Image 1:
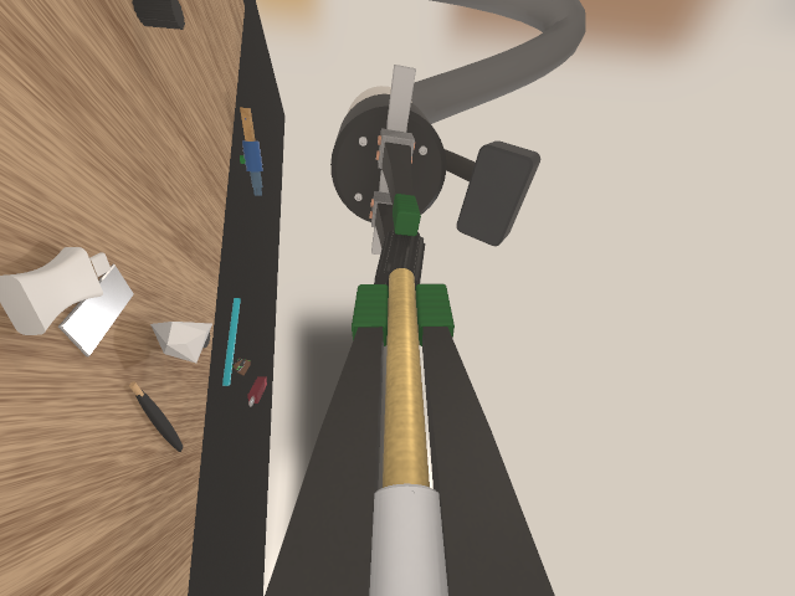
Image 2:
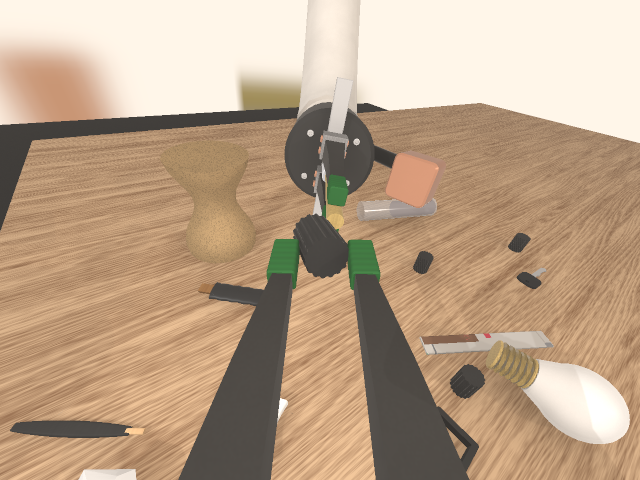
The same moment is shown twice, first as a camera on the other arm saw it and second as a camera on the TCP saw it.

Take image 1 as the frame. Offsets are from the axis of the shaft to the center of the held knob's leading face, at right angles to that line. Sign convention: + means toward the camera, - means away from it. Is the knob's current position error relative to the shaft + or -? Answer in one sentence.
The error is -.
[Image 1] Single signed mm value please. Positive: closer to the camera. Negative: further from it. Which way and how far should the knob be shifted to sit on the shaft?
10.0
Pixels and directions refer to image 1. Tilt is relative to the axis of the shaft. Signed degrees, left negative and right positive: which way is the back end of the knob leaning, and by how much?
+9°
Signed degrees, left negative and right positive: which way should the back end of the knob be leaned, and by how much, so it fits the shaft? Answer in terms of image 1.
-9°
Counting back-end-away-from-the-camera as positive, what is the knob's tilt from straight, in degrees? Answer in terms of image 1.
-15 degrees
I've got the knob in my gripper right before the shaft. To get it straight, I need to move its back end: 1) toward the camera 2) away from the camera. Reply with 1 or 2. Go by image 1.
2
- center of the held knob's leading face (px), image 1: (396, 285)
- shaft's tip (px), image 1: (401, 278)
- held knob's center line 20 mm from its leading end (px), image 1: (403, 247)
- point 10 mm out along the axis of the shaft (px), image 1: (401, 262)
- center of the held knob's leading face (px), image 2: (312, 232)
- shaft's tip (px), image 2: (335, 221)
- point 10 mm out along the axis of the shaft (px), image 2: (336, 232)
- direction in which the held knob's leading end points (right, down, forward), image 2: [-0.26, -0.43, 0.86]
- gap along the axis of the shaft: 9.7 mm
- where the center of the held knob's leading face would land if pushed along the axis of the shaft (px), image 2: (313, 221)
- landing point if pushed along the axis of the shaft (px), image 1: (396, 302)
